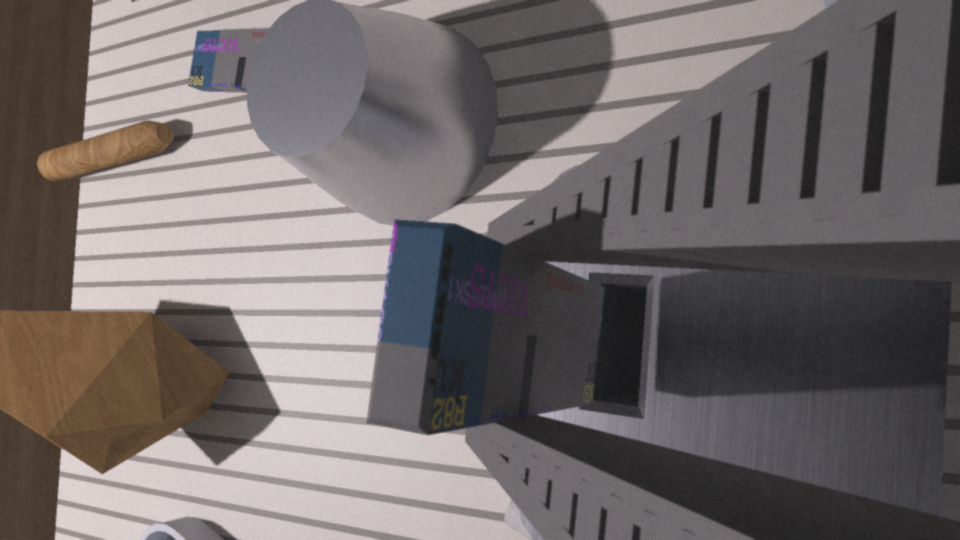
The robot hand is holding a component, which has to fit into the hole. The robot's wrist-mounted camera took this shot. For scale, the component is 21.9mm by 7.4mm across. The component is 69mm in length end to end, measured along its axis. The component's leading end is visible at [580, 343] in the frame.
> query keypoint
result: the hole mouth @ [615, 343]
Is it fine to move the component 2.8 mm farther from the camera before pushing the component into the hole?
No. That move goes the wrong way. Tilt the component's rear end 7 deg farther from the camera, pivoting on its tip. Shift the component 2.8 mm closer to the camera. Then guide it straight in.
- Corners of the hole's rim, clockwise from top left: [597, 282], [644, 284], [635, 407], [588, 400]
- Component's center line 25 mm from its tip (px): [539, 338]
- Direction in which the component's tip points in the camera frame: [0.39, 0.12, 0.92]

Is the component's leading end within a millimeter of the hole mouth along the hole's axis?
No
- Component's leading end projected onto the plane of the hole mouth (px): [602, 343]
